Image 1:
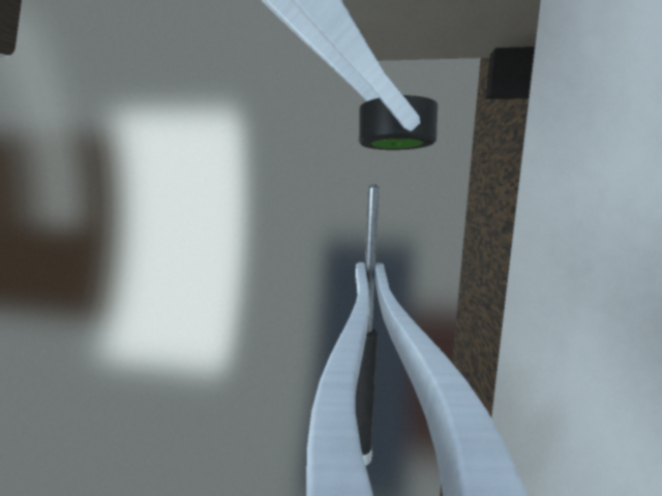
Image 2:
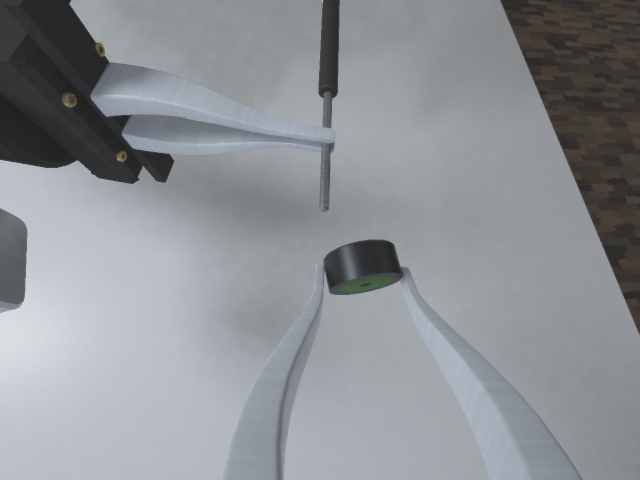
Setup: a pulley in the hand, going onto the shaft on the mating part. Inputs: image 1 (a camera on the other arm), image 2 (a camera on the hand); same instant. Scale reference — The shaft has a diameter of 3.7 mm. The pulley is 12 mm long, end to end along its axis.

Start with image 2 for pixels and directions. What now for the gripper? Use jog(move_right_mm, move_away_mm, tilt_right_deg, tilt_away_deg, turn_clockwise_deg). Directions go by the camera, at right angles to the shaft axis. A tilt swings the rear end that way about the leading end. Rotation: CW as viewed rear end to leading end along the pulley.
jog(-12.9, -9.5, -12, -1, 0)
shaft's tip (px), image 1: (373, 184)
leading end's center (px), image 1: (396, 144)
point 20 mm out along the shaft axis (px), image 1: (376, 120)
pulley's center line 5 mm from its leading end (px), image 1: (397, 129)
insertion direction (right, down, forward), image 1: [-0.01, 0.95, 0.31]
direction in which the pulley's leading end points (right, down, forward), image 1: [-0.01, 0.99, 0.10]
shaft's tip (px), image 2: (323, 210)
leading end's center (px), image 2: (358, 252)
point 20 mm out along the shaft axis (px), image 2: (322, 263)
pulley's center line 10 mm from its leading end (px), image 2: (364, 278)
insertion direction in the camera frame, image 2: [0.04, -0.93, 0.36]
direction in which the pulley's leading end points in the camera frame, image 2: [-0.18, -0.92, 0.36]
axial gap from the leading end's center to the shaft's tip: 13 mm
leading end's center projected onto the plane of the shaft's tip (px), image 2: (358, 222)
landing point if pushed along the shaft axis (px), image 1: (394, 179)
